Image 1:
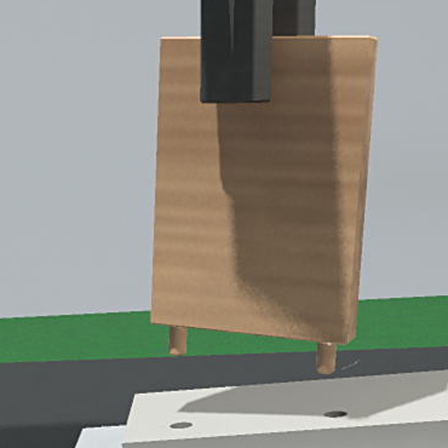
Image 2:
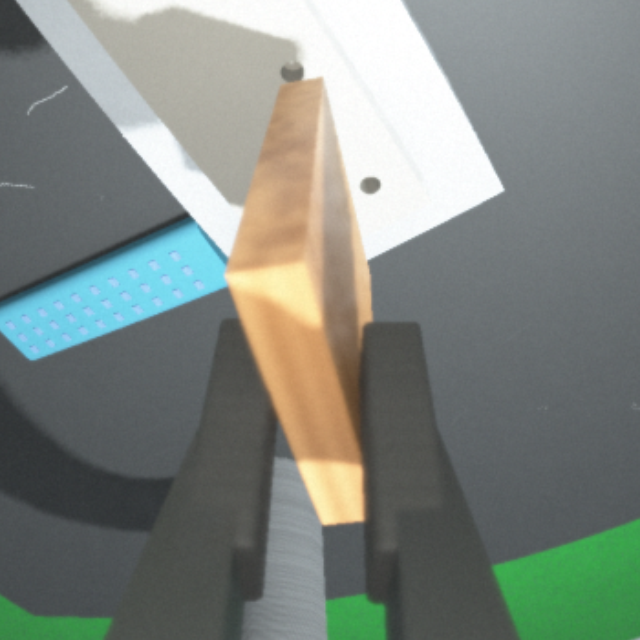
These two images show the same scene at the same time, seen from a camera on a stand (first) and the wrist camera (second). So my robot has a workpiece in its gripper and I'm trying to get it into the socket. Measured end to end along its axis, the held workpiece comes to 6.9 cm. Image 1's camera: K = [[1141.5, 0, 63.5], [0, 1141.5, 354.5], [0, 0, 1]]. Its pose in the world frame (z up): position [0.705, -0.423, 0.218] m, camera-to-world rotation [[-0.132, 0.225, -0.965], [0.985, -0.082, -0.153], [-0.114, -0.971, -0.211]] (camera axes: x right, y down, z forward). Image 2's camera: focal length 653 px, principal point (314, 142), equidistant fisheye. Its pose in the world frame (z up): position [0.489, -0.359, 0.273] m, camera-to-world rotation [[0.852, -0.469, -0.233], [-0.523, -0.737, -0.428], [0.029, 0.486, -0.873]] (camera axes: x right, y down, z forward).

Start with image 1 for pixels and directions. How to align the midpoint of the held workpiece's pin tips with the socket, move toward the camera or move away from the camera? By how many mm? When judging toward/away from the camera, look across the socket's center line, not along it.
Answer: toward, 2.3 mm
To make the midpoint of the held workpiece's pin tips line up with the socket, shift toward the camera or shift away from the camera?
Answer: toward
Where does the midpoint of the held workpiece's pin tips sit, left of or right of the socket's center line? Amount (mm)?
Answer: left, 0.9 mm
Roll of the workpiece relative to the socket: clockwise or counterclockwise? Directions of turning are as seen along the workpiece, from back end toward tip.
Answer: clockwise
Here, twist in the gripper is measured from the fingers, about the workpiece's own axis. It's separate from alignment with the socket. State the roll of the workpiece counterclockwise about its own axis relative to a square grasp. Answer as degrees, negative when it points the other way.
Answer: 14
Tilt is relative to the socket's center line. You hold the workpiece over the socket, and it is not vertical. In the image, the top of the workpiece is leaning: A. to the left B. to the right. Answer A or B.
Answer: B
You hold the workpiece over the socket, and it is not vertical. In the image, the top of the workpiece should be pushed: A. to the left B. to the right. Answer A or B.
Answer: A
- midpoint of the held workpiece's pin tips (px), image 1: (248, 363)
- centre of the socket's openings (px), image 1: (257, 419)
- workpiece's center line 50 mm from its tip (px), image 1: (261, 130)
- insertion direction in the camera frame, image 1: [0.11, 0.97, 0.21]
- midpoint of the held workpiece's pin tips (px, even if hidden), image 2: (329, 168)
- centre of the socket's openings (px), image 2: (333, 131)
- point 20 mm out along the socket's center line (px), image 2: (339, 180)
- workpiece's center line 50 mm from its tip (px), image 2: (320, 322)
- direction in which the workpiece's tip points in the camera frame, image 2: [0.04, -0.39, 0.92]
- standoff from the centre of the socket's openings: 12.3 mm
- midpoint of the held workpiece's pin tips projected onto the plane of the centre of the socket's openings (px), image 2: (326, 139)
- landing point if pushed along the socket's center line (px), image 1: (253, 417)
